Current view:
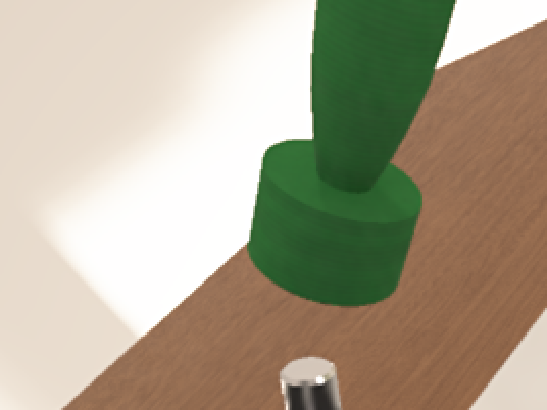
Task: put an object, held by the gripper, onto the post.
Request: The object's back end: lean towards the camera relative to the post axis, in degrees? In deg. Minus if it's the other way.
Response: 11
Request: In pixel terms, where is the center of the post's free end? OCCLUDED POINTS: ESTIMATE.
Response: x=307, y=368
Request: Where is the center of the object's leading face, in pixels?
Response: x=324, y=263
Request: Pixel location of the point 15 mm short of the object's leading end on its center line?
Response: x=358, y=120
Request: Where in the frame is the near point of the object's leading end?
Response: x=327, y=306
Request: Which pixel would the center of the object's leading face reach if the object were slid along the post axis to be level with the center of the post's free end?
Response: x=339, y=366
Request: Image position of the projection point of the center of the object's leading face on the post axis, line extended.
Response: x=290, y=265
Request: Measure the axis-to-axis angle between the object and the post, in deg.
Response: 21
